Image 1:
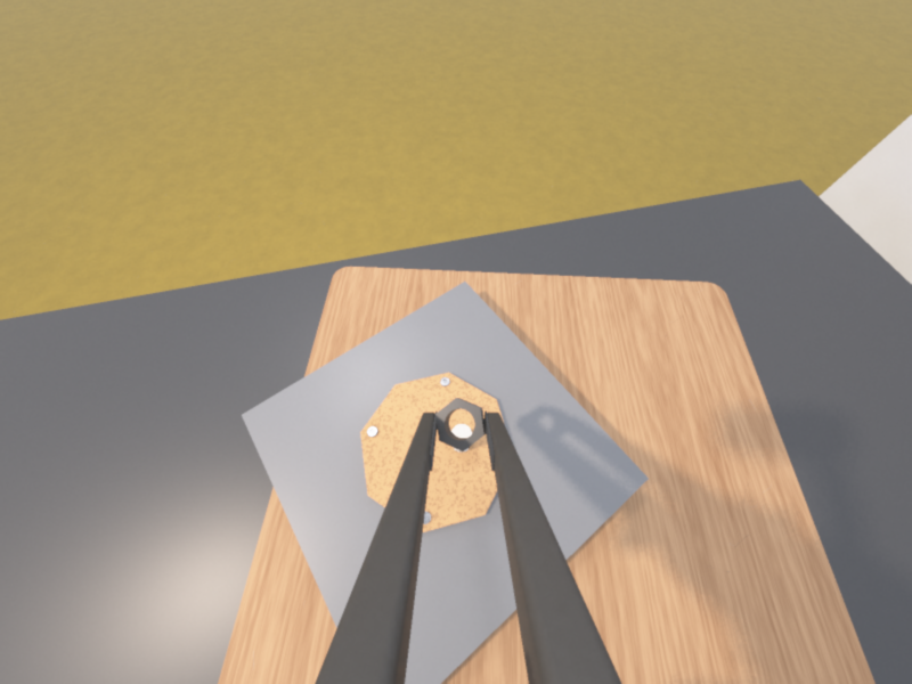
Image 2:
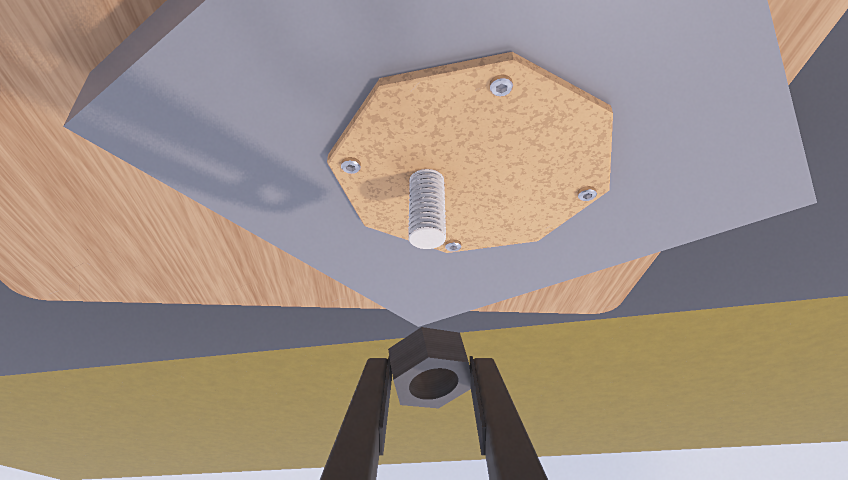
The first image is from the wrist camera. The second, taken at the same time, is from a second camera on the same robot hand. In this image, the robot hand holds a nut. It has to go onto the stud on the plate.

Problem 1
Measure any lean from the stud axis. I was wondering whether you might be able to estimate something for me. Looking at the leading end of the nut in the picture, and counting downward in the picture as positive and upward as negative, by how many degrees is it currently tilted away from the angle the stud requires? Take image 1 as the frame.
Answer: -16.8°

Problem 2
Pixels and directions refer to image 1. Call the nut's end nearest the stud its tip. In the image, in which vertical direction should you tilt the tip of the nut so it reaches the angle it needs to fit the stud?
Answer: Down

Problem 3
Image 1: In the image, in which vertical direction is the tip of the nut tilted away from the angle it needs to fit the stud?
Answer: Up

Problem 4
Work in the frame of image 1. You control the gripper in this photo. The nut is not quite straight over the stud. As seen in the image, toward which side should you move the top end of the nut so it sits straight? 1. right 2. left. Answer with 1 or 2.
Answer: 1

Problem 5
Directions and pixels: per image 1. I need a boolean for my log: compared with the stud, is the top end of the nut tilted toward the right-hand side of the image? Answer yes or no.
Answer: no

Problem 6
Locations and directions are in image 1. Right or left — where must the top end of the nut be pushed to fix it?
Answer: It must be pushed to the right.

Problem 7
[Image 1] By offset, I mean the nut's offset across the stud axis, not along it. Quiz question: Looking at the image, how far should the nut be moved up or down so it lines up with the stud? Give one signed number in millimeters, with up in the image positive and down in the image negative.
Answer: +3.4 mm

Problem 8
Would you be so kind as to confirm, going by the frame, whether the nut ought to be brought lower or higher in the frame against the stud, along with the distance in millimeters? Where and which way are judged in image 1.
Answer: Higher, 3.4 mm

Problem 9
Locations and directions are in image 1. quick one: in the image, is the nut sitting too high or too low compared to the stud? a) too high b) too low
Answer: b
